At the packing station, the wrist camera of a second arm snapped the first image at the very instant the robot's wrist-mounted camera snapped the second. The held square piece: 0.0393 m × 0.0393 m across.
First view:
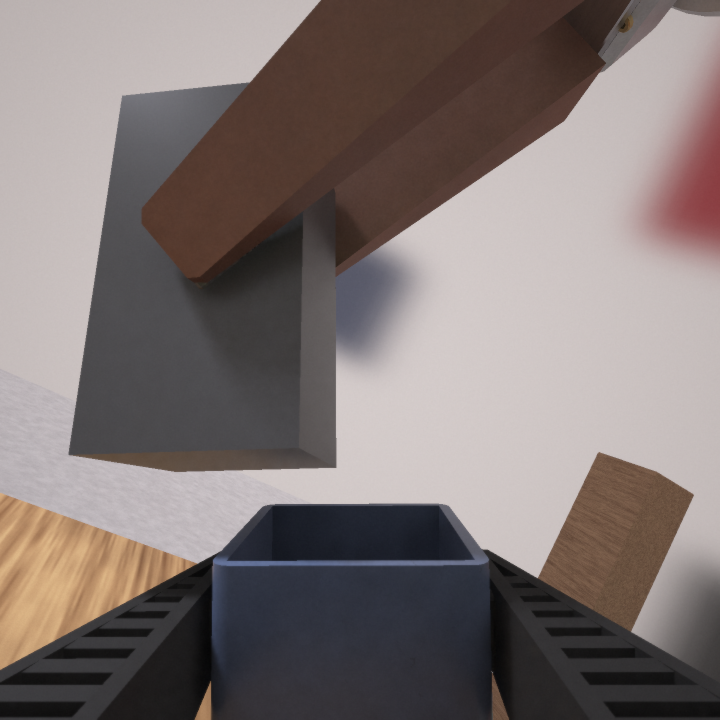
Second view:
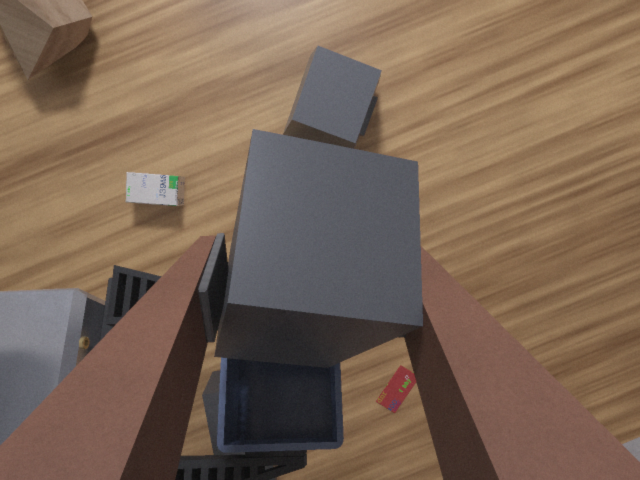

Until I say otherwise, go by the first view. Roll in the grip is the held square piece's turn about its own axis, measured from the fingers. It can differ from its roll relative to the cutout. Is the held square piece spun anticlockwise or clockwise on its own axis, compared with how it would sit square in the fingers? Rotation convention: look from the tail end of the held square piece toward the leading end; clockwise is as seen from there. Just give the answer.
Clockwise

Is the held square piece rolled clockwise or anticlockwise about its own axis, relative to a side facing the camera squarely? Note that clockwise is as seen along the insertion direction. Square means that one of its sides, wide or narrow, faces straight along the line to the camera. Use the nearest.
Clockwise

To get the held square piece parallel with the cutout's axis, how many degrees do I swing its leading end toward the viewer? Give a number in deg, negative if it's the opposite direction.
-13

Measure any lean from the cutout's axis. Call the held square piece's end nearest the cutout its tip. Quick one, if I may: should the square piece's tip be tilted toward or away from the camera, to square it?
Away
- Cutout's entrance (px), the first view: [353, 527]
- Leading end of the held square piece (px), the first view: [224, 462]
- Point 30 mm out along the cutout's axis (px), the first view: [352, 377]
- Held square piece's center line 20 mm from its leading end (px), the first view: [230, 366]
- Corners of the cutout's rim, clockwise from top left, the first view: [272, 506], [438, 505], [475, 560], [226, 560]
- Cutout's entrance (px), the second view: [280, 383]
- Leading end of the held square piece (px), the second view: [277, 306]
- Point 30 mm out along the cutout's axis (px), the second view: [275, 377]
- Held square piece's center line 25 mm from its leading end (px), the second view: [290, 287]
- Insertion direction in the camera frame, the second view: [-0.02, 0.36, 0.93]
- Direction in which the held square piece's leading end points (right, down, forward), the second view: [-0.24, 0.37, 0.90]
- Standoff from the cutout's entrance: 13.0 mm
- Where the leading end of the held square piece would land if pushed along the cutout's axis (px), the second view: [279, 313]
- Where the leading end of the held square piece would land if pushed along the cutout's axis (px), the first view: [223, 528]
